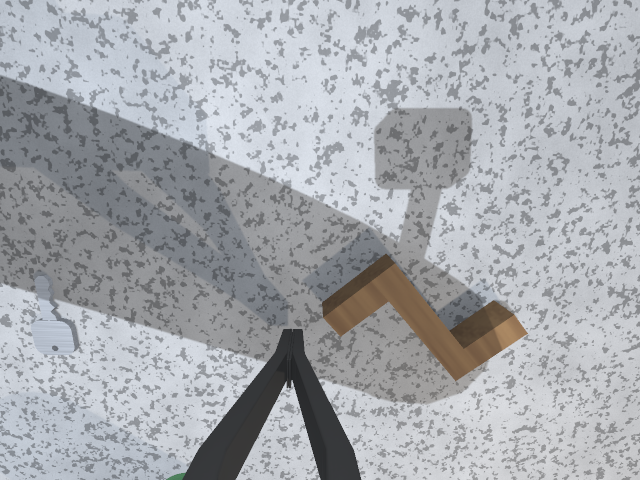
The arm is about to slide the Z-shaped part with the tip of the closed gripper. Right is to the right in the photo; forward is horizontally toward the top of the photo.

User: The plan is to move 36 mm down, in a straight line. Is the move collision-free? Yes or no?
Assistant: No
